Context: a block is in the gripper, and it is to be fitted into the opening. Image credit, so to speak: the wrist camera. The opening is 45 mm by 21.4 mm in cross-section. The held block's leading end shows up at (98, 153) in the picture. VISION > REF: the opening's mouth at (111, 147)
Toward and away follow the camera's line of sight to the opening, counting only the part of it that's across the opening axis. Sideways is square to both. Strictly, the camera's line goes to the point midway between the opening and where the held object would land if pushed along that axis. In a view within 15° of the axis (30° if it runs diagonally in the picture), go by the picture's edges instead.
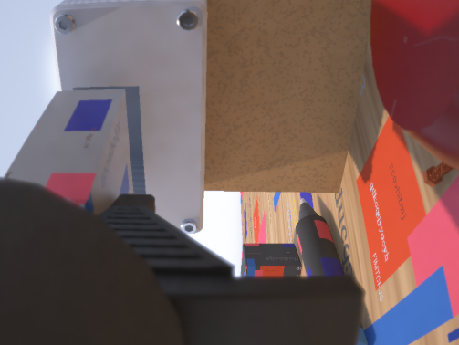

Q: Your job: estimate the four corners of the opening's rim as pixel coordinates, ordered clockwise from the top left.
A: (72, 87), (138, 86), (146, 201), (89, 200)
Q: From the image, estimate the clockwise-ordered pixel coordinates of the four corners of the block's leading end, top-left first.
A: (60, 92), (123, 90), (133, 207), (79, 206)
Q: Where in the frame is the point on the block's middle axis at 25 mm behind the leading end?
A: (82, 201)
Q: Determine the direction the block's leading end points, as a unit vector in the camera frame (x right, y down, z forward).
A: [0.00, -0.59, 0.80]
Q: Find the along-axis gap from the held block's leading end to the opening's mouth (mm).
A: 10.3 mm
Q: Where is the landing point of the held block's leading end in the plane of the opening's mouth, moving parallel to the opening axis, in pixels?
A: (104, 137)
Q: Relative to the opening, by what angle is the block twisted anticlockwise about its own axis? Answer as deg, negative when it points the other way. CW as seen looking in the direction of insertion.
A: 0
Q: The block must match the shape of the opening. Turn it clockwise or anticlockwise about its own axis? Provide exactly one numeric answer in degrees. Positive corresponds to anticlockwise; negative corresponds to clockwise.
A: 0
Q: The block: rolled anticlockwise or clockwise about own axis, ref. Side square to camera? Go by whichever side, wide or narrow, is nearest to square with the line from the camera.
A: Anticlockwise
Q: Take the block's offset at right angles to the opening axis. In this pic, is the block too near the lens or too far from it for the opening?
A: Too near
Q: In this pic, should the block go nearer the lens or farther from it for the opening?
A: Farther
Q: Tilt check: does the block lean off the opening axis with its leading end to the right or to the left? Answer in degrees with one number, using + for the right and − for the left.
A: 0
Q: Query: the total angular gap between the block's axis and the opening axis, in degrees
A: 0°
